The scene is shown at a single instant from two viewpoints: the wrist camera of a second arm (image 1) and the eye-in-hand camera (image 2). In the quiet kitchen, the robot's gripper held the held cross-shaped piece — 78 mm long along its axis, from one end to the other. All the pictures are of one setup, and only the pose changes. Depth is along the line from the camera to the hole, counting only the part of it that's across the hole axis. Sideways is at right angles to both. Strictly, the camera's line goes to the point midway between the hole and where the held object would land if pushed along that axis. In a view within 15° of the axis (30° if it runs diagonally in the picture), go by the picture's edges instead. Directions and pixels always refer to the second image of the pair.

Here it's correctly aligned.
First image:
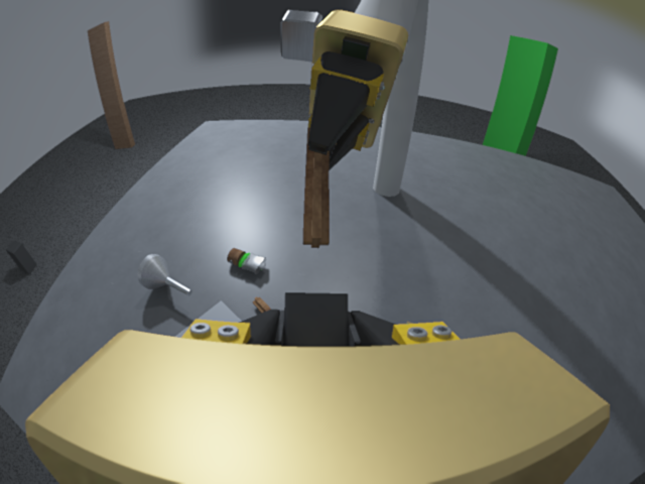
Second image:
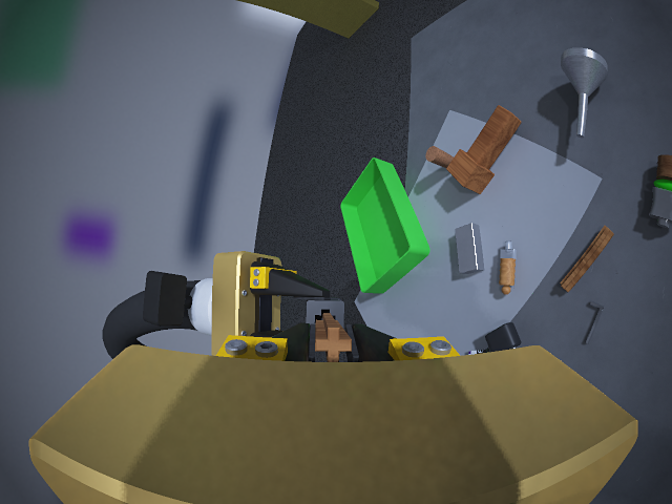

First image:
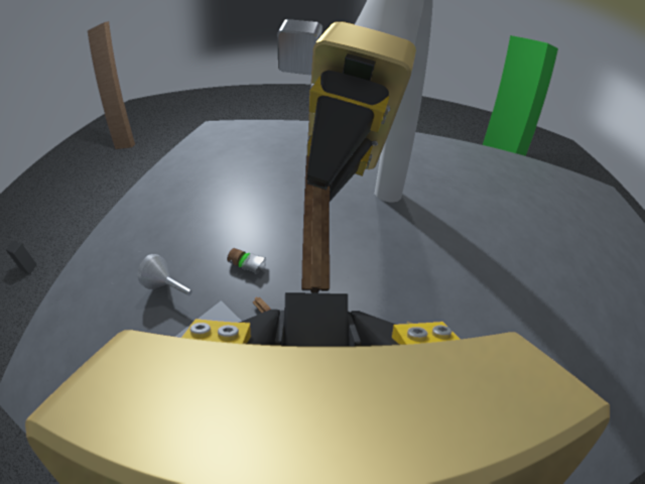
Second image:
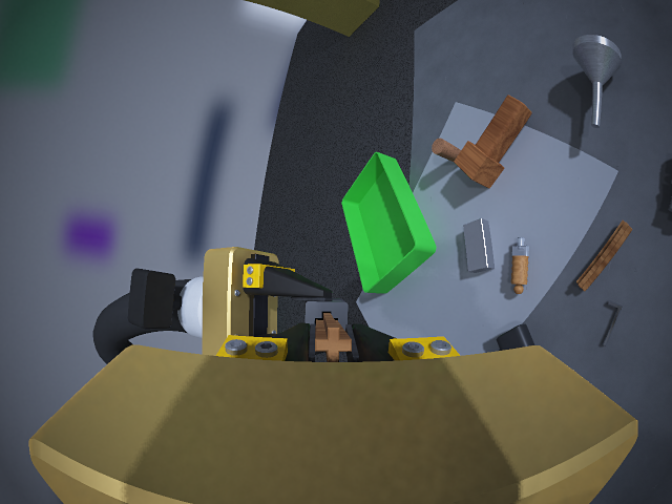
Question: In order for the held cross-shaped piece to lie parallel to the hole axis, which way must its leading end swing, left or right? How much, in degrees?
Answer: 0 deg
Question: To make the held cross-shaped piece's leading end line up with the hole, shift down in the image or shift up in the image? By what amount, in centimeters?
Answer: 0.00 cm
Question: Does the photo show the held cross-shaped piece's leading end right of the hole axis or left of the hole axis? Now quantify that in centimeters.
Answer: 0.00 cm
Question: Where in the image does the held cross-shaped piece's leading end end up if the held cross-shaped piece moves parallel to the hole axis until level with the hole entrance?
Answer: (326, 322)
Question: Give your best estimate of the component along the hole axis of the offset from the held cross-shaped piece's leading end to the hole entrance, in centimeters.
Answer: 0.39

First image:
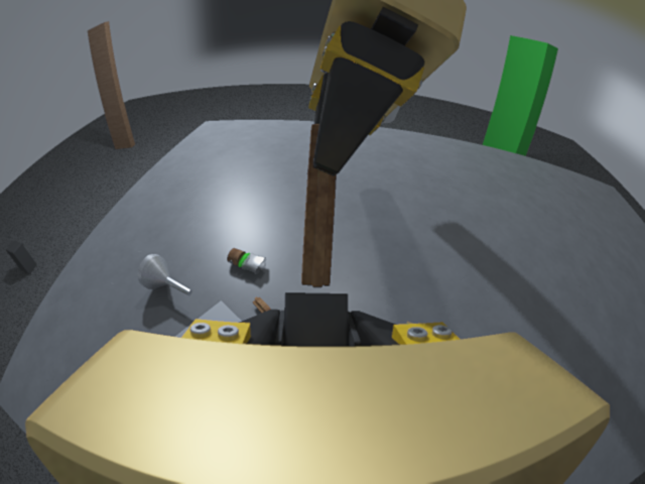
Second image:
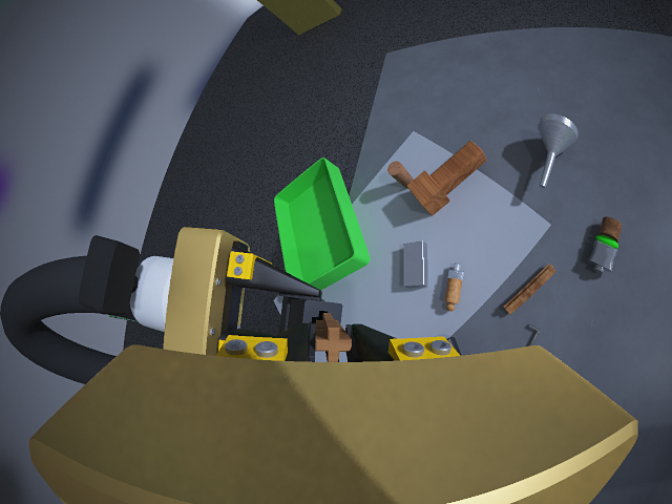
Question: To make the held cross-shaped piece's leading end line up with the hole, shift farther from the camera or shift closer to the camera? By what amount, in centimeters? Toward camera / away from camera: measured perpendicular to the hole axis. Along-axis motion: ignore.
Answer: 0.00 cm
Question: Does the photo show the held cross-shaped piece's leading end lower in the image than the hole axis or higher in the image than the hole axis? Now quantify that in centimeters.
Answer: 0.00 cm
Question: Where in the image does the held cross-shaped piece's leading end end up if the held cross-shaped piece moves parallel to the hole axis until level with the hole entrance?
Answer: (322, 322)
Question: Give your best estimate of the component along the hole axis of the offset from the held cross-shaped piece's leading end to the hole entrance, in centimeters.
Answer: 0.64

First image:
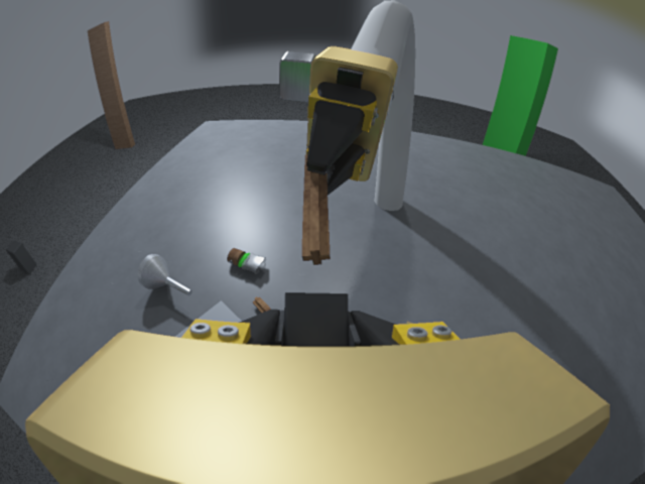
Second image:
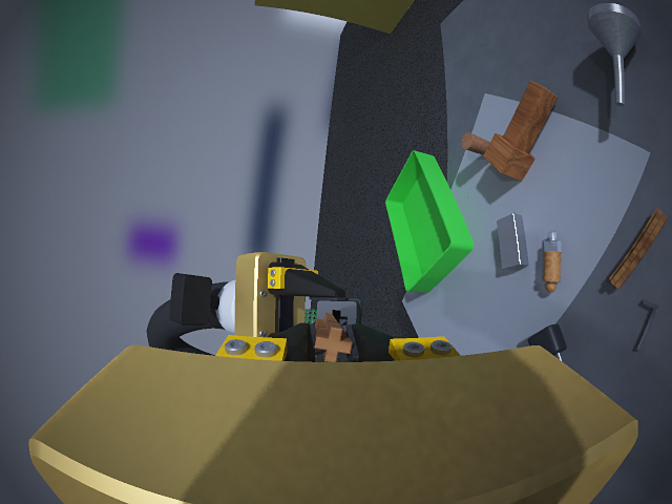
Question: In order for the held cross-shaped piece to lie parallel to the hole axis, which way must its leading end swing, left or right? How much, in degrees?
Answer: 13 deg right
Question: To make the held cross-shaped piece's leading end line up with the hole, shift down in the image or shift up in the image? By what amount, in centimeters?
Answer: 0.00 cm
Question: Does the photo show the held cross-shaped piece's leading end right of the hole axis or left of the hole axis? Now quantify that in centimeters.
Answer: 0.34 cm left
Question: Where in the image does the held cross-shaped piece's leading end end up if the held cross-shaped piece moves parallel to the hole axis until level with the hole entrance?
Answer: (331, 320)
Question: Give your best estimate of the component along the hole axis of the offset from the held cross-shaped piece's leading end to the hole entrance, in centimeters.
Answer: 1.86

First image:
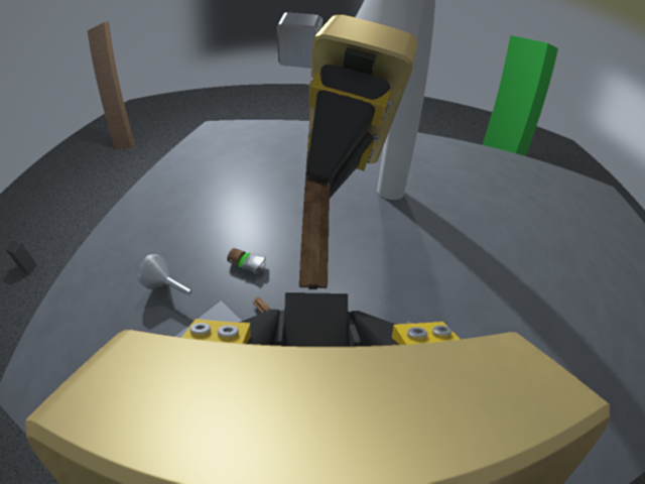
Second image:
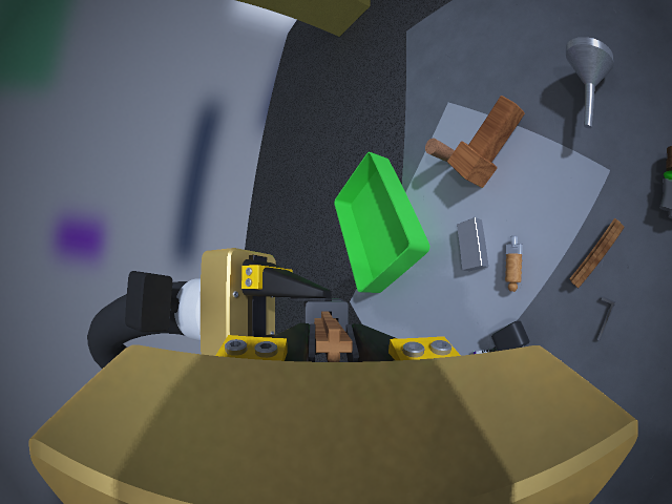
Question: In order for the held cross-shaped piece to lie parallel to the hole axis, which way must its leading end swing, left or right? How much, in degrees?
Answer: 1 deg left
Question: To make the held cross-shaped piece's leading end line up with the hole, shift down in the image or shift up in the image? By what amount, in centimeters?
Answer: 0.12 cm down
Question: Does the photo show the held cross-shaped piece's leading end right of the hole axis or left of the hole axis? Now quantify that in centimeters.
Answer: 0.17 cm left
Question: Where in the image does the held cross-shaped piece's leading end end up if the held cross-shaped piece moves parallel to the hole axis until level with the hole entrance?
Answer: (324, 321)
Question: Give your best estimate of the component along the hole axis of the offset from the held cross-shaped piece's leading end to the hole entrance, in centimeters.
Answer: 0.49

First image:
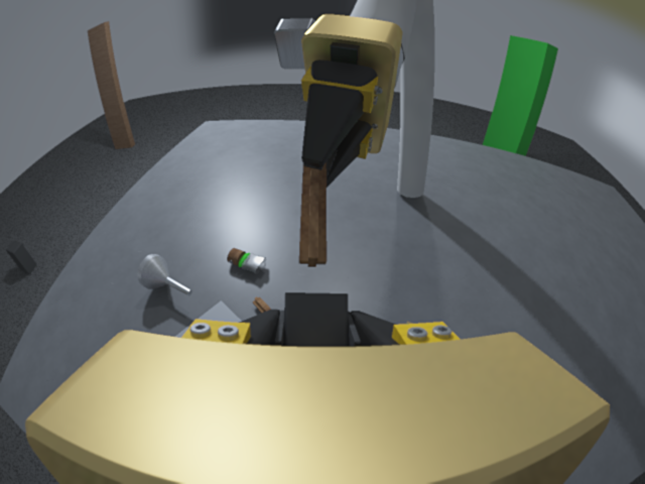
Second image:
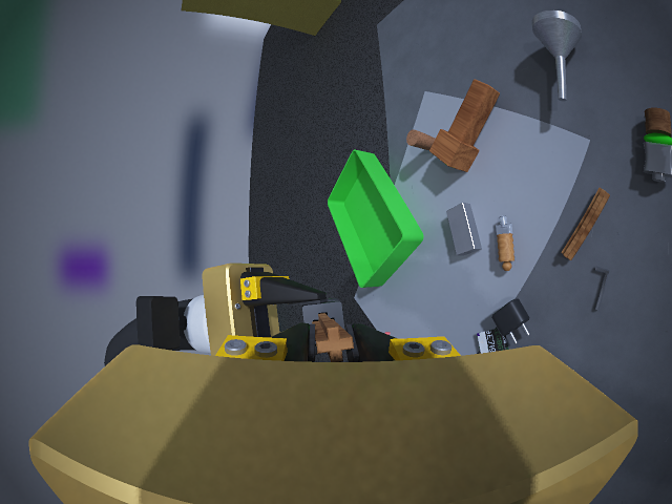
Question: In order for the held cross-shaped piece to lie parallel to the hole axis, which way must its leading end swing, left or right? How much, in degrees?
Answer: 2 deg right
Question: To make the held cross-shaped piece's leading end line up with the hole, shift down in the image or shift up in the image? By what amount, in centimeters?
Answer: 0.14 cm down
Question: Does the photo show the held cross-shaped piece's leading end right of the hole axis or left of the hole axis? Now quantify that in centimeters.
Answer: 0.12 cm left
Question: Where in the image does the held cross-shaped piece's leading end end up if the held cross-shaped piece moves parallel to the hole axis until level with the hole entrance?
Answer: (322, 321)
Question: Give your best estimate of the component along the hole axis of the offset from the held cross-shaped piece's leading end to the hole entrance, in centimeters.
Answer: 1.71
